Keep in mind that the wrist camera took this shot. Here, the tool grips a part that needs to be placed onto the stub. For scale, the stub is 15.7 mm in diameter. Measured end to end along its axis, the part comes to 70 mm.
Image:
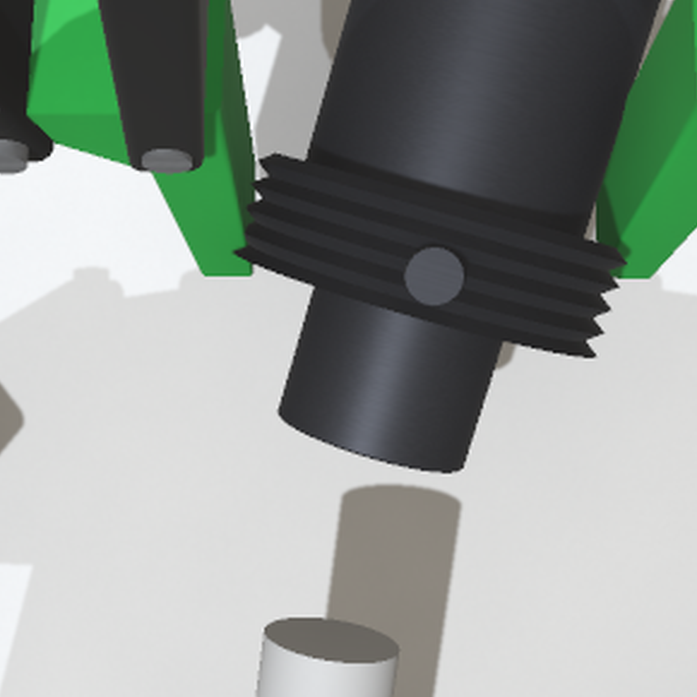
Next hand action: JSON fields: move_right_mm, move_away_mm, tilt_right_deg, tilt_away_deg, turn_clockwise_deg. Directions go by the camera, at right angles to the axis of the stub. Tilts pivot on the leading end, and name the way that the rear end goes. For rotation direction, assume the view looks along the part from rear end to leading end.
{"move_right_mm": -1.3, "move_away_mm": -3.6, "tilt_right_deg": -9, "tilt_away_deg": 1, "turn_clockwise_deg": 0}
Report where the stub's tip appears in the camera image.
(331, 639)
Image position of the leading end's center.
(369, 440)
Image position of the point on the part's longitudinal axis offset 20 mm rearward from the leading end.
(420, 273)
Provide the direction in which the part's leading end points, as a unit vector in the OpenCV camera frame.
[-0.26, 0.95, 0.17]
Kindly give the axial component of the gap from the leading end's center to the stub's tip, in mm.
23.0 mm
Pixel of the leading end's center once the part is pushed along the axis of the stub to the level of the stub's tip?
(343, 631)
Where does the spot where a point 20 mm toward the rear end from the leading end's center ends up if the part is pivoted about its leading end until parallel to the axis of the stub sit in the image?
(392, 267)
